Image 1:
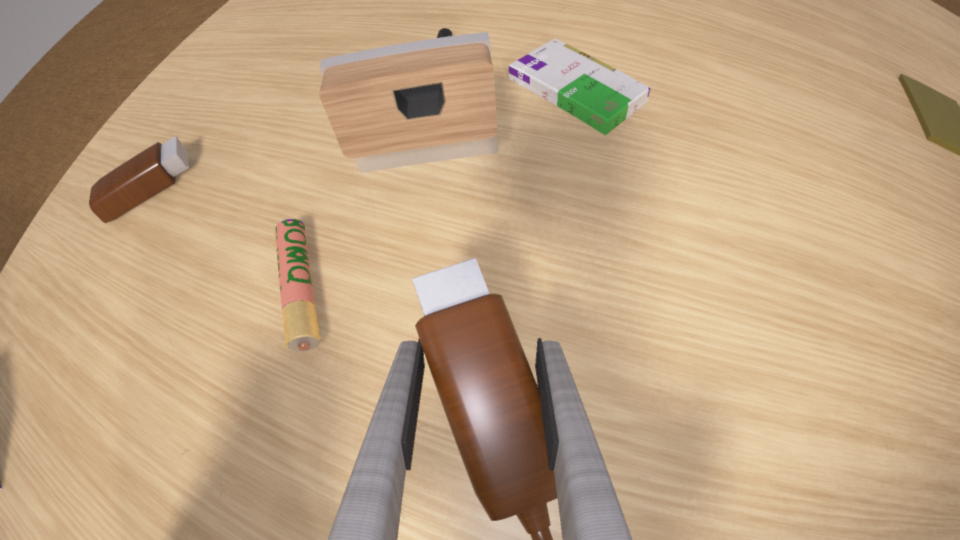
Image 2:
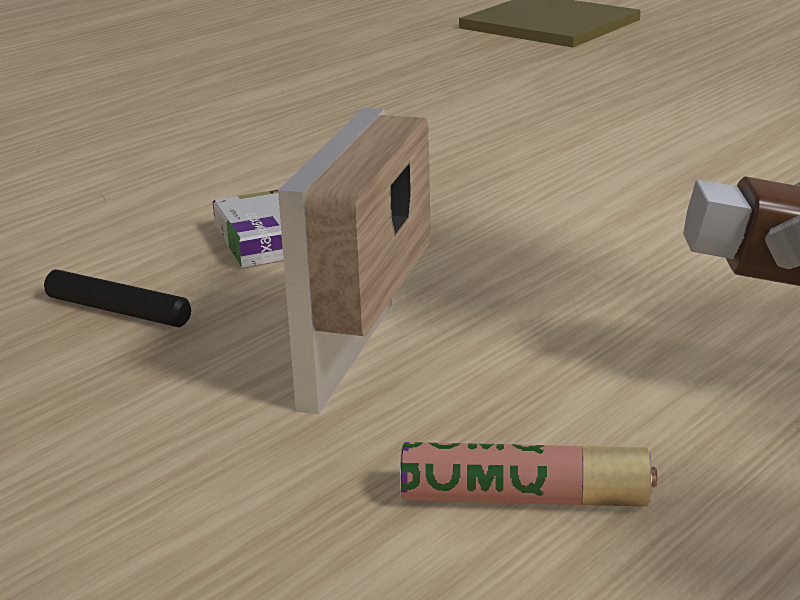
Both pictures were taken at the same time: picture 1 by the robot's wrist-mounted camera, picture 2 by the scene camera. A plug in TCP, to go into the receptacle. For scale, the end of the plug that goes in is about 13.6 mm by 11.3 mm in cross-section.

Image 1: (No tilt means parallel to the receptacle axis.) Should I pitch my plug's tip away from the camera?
Yes.
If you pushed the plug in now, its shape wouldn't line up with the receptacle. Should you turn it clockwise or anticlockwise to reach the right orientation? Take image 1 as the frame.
Turn it anticlockwise.
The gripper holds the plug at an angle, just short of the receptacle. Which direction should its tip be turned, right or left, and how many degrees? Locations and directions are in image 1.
Right, 15 degrees
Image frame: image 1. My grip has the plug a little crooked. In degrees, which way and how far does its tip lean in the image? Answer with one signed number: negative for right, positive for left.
15°
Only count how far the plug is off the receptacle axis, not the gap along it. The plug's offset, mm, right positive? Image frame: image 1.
3.6 mm
